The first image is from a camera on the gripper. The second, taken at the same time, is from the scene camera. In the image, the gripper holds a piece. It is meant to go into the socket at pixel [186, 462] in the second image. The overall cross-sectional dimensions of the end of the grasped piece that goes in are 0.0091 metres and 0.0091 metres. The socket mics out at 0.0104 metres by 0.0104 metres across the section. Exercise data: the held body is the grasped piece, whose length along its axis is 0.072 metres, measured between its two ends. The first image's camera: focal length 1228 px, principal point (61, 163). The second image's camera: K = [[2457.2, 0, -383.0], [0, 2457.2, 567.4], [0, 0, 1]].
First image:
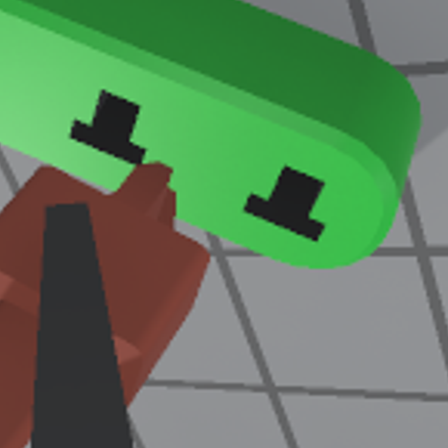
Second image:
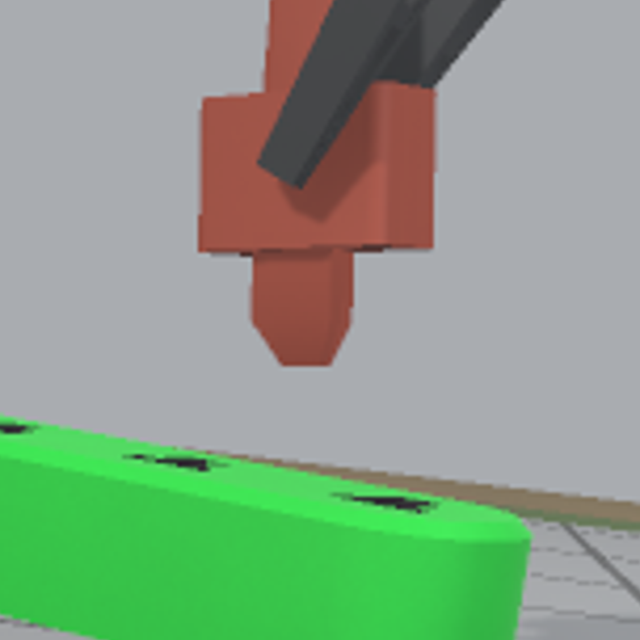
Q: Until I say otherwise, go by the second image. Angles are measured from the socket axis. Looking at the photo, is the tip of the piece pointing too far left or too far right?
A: It's pointing too far right.

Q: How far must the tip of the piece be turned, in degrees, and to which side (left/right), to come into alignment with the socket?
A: 7 degrees, left

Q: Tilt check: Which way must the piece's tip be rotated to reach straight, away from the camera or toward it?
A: The tip must be rotated 4° away from the camera.

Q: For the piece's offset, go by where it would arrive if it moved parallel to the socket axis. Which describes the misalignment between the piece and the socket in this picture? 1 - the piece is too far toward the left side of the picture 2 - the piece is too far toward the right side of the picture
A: 2

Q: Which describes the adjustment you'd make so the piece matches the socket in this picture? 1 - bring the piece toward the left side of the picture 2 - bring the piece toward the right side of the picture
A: 1

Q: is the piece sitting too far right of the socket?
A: yes
